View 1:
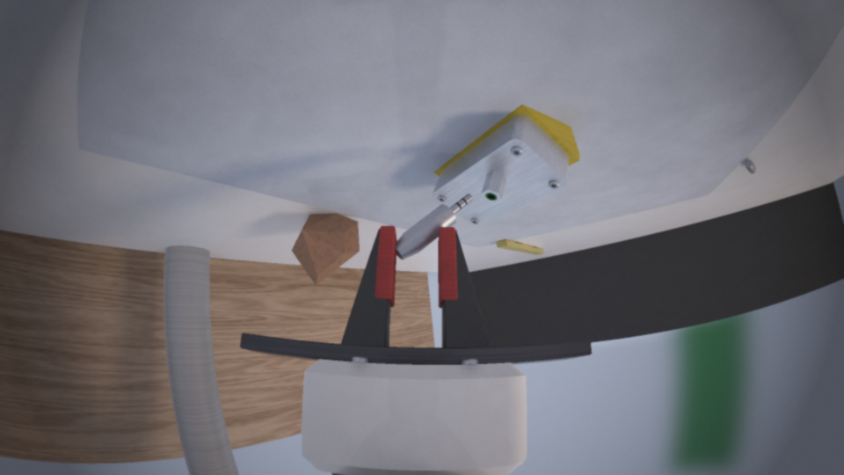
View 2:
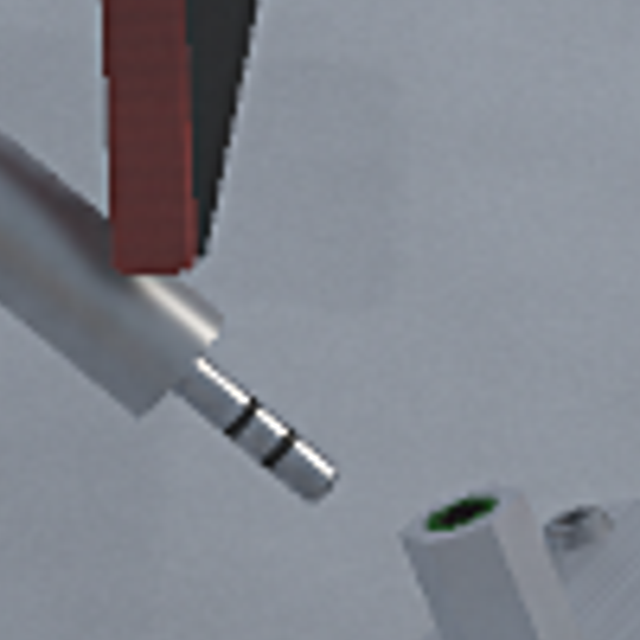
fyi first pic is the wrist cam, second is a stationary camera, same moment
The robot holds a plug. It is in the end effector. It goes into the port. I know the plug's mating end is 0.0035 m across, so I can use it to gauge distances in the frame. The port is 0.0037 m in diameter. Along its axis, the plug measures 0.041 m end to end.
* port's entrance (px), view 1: [491, 196]
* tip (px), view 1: [470, 196]
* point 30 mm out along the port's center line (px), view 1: [473, 255]
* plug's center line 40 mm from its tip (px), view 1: [399, 251]
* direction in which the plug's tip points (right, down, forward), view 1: [0.74, -0.58, 0.33]
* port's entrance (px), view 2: [461, 513]
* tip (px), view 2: [327, 488]
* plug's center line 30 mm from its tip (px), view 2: [10, 224]
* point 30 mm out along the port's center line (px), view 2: [310, 141]
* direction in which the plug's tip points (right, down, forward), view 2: [0.77, 0.64, 0.04]
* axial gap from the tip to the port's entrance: 4 mm
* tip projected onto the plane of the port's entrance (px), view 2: [348, 542]
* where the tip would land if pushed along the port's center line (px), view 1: [473, 188]
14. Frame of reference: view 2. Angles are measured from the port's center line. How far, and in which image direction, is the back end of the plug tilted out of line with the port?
28° to the left
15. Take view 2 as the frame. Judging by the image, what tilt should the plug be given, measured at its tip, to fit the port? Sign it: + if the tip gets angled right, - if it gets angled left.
-28°
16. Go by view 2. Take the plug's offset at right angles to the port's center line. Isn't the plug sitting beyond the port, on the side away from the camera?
Yes
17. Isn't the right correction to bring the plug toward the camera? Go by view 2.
Yes
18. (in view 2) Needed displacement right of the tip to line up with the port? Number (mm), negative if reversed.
8
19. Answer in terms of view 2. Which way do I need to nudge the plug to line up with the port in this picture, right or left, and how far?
Right, 8 mm
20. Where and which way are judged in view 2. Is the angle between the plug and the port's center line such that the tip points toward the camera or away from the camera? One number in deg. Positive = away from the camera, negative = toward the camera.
-6
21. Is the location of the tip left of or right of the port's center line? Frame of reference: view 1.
left
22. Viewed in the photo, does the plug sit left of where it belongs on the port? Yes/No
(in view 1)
Yes
